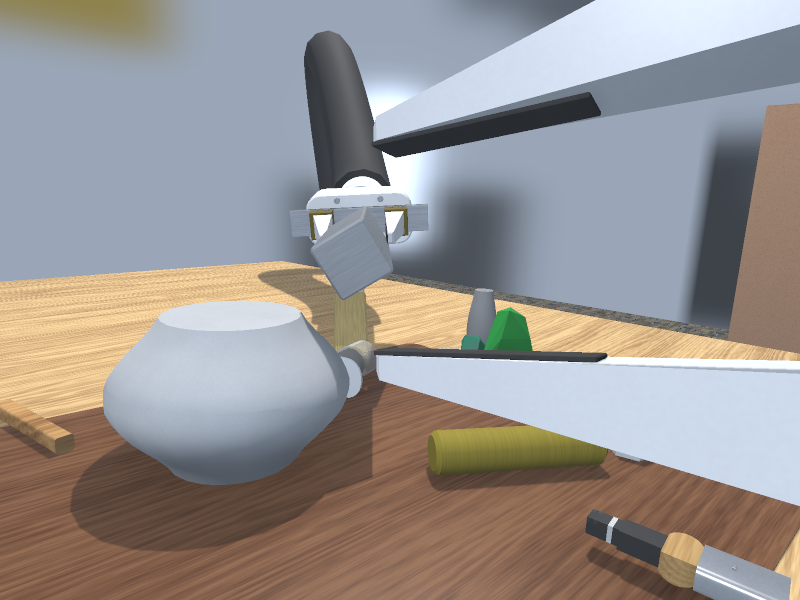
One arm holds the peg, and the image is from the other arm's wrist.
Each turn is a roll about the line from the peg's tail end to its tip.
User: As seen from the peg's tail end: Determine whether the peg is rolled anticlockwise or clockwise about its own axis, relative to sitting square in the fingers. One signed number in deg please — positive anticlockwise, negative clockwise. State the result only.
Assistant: -28

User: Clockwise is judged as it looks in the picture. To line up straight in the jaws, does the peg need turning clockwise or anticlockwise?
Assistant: Clockwise

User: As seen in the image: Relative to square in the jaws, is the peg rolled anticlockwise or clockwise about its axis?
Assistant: Anticlockwise

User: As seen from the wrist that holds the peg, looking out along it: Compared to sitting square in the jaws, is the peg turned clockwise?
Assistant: Yes
